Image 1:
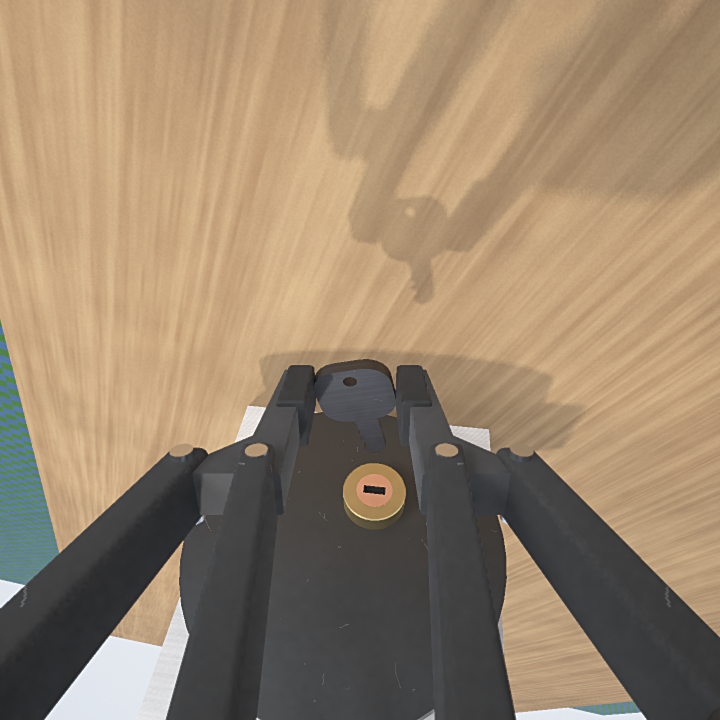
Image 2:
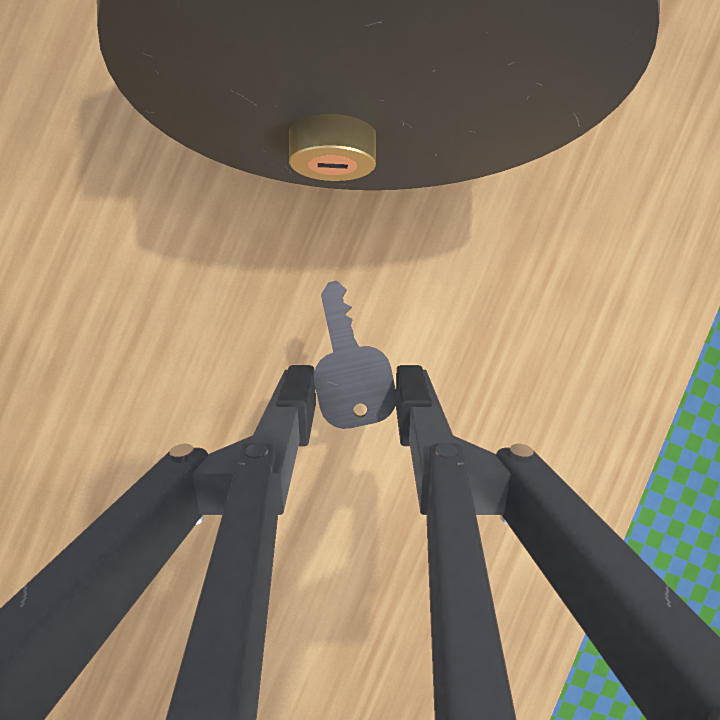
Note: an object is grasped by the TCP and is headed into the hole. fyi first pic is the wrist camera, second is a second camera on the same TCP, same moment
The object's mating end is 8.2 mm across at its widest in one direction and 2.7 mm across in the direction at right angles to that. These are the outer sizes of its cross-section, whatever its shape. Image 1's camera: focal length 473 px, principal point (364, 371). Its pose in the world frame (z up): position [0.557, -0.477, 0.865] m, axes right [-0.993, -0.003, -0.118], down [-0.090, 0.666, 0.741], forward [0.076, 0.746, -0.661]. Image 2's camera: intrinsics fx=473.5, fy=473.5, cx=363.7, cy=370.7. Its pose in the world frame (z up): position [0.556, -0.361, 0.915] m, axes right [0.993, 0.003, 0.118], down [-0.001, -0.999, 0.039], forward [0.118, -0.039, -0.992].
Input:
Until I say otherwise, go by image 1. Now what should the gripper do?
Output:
Swing the object's tail end 12° right, pivoting on its tip. Roll it 7° clockwise, as seen from its tail end. Move the object 2.8 mm away from the camera. Then guide it straight in.
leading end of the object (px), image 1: (375, 449)
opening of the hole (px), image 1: (374, 490)
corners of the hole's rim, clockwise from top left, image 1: (363, 485), (385, 487), (385, 495), (362, 492)
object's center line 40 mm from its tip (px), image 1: (348, 371)
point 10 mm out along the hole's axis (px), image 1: (374, 477)
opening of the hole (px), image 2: (332, 165)
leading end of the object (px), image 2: (332, 281)
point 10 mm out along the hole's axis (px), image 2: (332, 200)
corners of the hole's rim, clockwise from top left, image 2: (317, 162), (348, 164), (347, 168), (317, 167)
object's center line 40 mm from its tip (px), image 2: (362, 417)
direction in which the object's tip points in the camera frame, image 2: [-0.21, -0.98, -0.06]
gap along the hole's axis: 33.8 mm
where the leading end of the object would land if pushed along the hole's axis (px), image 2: (332, 161)
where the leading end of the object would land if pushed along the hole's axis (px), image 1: (373, 496)
